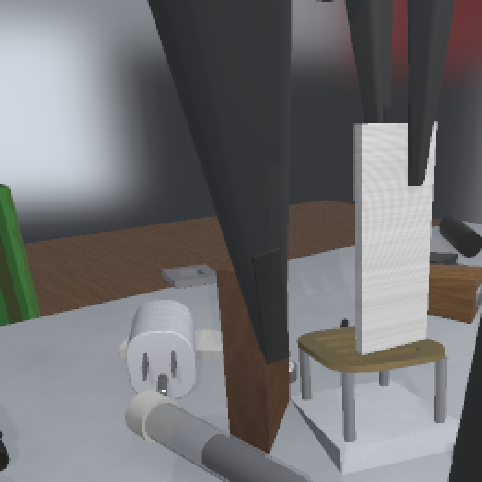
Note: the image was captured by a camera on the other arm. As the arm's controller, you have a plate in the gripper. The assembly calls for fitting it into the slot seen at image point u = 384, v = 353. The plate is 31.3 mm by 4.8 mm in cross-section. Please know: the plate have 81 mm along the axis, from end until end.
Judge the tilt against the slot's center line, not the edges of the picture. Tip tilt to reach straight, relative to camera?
6° toward the camera.
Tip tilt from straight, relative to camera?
6° away from the camera.
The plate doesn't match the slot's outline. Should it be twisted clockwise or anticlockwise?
clockwise
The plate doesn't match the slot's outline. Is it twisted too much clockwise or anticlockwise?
anticlockwise
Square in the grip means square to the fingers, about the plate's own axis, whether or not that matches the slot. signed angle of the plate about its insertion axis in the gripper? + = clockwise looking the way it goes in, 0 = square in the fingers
+29°
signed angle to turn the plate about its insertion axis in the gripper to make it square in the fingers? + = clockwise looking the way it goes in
-29°
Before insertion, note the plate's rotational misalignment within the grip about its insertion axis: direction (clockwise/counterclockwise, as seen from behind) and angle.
Clockwise, 29°
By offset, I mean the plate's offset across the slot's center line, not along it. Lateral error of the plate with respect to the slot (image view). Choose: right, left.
Right
